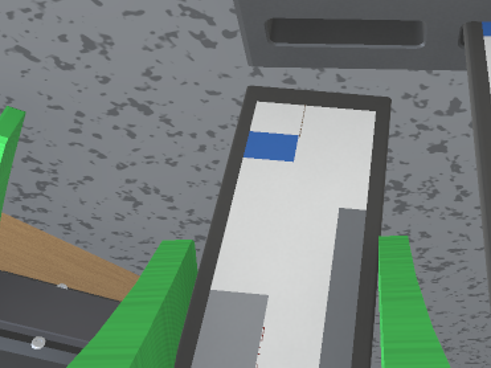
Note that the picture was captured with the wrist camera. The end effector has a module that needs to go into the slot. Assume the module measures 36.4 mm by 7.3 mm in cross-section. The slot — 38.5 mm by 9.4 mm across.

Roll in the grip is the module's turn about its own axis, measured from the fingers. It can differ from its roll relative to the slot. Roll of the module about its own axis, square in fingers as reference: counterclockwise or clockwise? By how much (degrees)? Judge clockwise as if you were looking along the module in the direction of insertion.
Clockwise, 2 degrees

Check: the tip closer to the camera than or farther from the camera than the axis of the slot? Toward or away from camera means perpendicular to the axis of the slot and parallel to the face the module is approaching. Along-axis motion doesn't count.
Farther

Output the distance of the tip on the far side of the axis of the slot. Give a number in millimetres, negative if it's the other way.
15

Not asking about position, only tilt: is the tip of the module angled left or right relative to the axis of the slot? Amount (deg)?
Right, 4 degrees

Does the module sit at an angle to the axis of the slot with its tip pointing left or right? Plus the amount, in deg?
Right, 4 degrees
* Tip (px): x=319, y=98
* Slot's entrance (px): x=346, y=33
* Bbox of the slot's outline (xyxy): [265, 19, 426, 47]
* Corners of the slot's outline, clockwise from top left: x=265, y=19, x=426, y=22, x=423, y=47, x=270, y=44
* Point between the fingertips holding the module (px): x=288, y=265
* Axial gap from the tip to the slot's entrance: 10 mm
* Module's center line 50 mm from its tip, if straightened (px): x=302, y=299
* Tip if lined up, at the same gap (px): x=344, y=64
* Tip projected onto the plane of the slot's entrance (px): x=322, y=69
